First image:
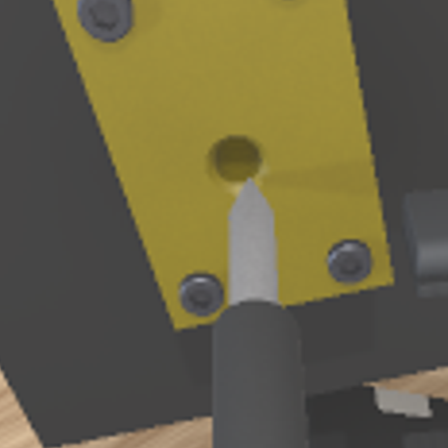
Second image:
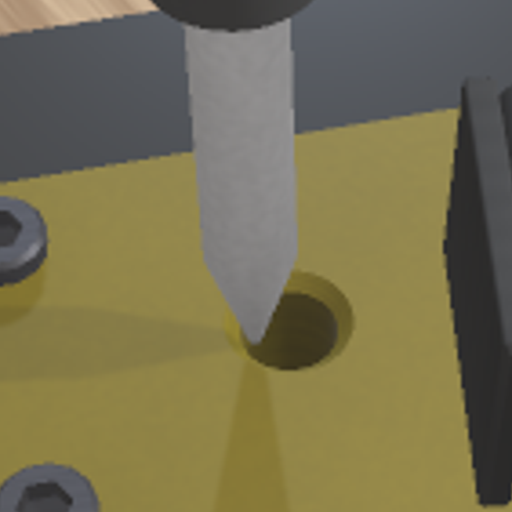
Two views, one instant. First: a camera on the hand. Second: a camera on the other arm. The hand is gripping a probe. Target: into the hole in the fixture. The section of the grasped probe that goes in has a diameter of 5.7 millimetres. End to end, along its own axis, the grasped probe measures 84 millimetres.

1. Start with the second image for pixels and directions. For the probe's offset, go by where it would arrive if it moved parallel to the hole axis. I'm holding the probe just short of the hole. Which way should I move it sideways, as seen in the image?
Right.
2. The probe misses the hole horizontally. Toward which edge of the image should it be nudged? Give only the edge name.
right
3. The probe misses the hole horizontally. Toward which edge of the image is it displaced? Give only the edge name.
left
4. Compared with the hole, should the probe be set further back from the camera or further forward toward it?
Further back
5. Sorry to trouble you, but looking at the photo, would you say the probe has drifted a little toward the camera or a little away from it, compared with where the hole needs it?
toward
